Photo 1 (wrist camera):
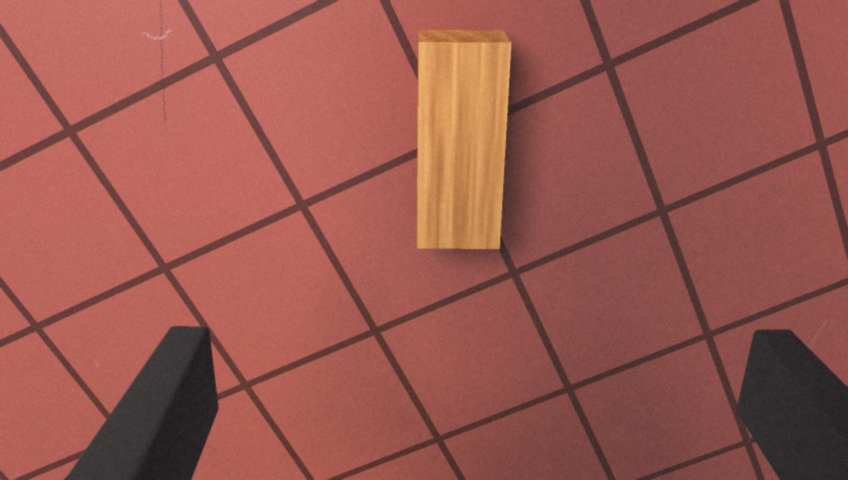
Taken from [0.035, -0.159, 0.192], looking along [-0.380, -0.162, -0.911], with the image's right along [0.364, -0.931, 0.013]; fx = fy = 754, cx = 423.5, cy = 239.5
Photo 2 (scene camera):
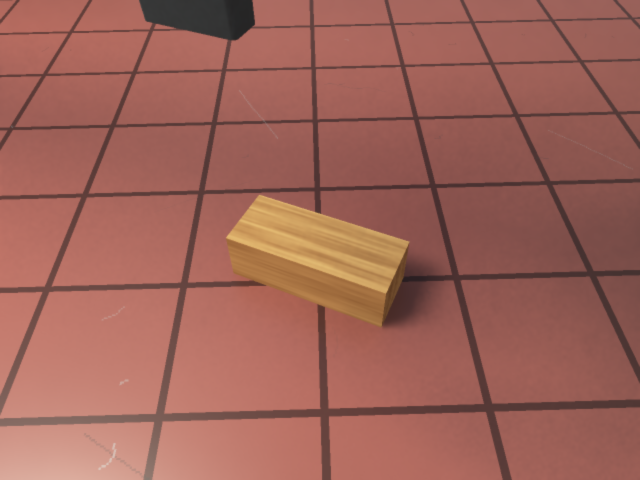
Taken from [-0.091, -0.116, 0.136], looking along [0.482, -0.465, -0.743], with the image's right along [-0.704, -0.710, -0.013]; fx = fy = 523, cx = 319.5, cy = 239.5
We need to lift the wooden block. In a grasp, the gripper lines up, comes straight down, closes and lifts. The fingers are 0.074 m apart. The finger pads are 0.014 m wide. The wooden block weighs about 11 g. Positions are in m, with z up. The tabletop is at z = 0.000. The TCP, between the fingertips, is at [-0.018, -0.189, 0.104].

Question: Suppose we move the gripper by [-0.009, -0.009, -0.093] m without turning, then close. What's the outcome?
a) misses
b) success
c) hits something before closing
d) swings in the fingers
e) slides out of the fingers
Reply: b

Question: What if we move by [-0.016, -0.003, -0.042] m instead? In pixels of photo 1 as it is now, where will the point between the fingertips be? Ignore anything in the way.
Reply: [445, 318]

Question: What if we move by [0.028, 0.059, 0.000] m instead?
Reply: [95, 18]
